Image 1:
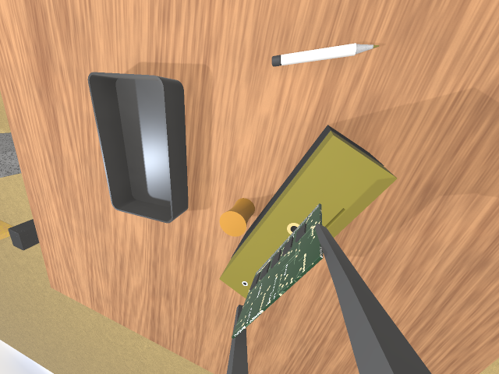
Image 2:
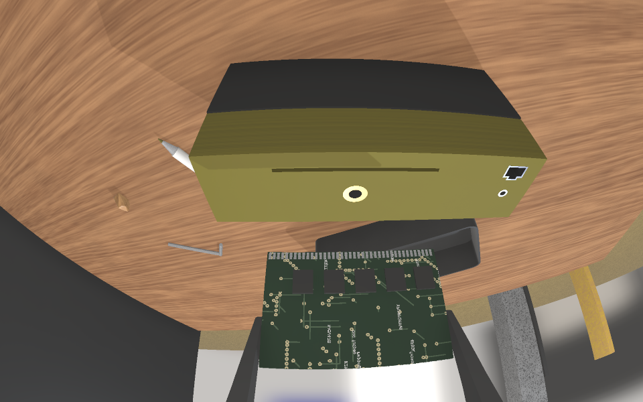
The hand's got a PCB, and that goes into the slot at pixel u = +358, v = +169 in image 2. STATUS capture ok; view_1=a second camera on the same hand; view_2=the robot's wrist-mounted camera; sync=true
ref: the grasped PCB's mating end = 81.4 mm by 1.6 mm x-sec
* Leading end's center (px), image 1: (284, 242)
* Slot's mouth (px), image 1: (311, 241)
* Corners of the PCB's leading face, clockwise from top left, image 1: (317, 205), (319, 206), (258, 272), (257, 271)
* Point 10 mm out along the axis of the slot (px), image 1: (311, 248)
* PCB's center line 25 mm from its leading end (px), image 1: (279, 265)
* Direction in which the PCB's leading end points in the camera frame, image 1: [0.29, -0.34, 0.89]
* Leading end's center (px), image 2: (352, 252)
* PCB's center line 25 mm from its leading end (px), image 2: (355, 301)
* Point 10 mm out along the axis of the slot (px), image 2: (360, 185)
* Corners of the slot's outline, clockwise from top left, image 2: (273, 168), (437, 168), (436, 171), (274, 172)
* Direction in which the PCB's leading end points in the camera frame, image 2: [-0.01, -0.78, 0.63]
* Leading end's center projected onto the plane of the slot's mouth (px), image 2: (348, 202)
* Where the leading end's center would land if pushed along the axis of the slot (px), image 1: (289, 222)

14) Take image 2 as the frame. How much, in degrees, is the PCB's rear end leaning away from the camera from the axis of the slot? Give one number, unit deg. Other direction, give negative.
0

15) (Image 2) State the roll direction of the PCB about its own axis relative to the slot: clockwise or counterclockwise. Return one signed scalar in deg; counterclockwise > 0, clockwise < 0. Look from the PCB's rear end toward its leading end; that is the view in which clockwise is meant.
0

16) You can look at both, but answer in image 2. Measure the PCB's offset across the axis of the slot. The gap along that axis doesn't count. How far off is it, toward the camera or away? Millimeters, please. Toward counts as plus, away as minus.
-24 mm

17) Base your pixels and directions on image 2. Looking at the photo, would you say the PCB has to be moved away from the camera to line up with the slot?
No
